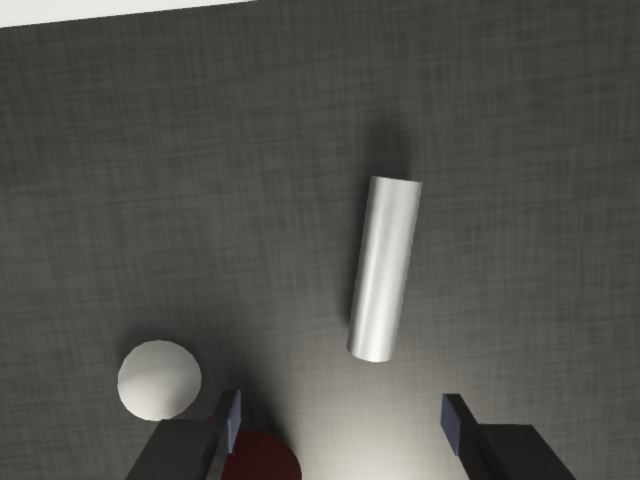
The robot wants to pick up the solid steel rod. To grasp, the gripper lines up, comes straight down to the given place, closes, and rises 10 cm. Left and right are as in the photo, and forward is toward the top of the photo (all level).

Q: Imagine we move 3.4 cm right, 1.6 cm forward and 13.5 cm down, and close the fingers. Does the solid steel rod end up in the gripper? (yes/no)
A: yes

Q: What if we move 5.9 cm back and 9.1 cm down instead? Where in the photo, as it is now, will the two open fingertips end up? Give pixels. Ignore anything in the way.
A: [273, 407] and [389, 408]

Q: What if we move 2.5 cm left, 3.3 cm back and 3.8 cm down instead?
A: [202, 423] and [354, 425]
